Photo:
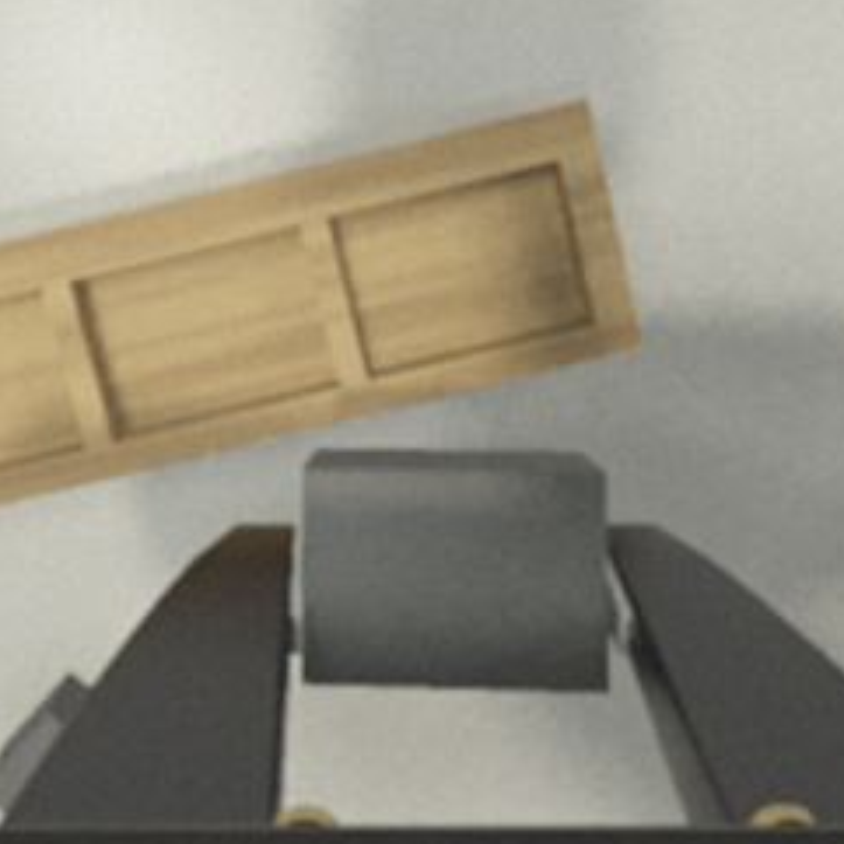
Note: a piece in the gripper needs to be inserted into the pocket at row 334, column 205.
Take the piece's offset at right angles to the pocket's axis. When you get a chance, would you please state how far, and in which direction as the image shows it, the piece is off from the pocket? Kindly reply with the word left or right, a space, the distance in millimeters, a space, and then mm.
right 35.7 mm
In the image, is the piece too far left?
No
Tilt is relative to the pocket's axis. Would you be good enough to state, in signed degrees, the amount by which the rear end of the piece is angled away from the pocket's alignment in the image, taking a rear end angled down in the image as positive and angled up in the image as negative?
-9°
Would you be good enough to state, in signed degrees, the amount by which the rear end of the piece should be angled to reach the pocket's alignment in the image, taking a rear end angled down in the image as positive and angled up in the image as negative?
+9°
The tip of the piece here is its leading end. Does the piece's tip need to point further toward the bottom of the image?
No
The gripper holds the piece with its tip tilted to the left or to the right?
The tip is tilted to the right.
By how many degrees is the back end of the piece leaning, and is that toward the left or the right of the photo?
5°, toward the left.
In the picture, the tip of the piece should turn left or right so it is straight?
left
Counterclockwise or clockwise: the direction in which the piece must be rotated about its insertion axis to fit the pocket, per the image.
counterclockwise
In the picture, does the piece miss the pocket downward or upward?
It misses downward in the picture.
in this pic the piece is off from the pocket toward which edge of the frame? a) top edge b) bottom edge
b
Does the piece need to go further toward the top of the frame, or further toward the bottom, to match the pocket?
Further toward the top
